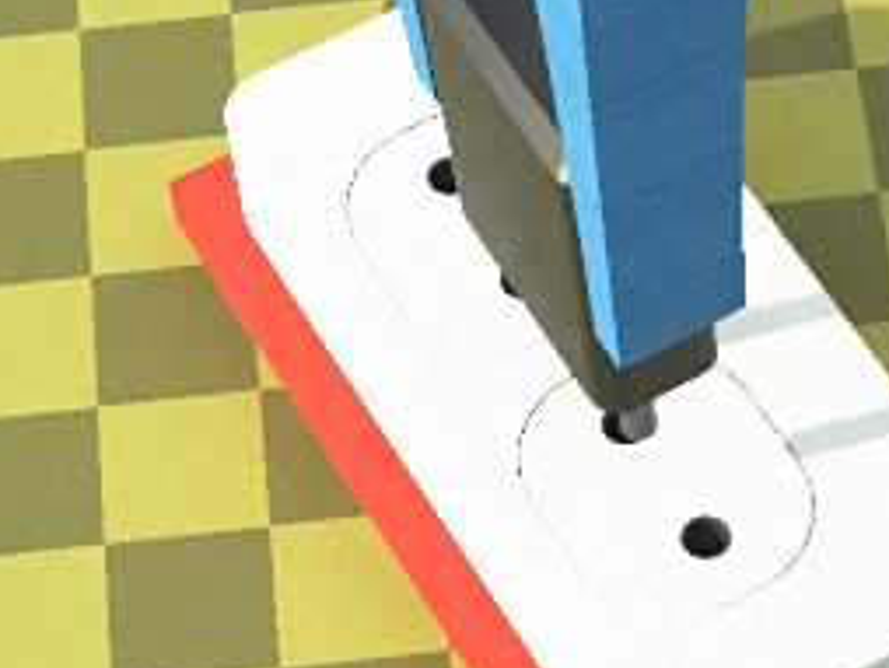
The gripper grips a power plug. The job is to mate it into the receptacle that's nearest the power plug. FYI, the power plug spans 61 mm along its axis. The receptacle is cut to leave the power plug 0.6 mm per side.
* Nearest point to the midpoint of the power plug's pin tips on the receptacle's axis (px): (664, 428)
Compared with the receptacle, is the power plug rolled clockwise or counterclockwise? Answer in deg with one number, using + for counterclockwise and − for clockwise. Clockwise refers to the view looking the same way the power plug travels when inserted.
-2
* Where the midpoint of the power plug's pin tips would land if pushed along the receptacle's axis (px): (604, 425)
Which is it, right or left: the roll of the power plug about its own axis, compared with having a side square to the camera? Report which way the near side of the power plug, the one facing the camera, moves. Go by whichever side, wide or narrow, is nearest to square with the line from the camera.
Right
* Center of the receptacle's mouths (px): (665, 480)
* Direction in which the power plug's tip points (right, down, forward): [0.09, 0.50, 0.86]
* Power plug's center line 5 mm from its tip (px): (598, 347)
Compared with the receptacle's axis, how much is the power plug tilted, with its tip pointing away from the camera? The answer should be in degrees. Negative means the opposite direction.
-2
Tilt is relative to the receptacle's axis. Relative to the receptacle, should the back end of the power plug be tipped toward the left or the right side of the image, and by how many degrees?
Toward the right side, 3 degrees
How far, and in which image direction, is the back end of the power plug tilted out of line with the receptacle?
3° to the left
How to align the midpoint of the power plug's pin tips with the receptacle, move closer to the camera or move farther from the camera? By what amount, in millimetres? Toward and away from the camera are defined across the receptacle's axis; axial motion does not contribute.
8.3 mm closer
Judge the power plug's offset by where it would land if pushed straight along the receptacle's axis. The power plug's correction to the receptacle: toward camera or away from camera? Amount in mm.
Toward camera, 8.3 mm.
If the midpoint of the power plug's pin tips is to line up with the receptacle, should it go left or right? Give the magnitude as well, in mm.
7.1 mm right
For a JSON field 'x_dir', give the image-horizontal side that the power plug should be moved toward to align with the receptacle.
right
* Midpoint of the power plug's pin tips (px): (601, 372)
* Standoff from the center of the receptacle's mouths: 11.2 mm
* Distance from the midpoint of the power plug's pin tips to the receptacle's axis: 10.9 mm
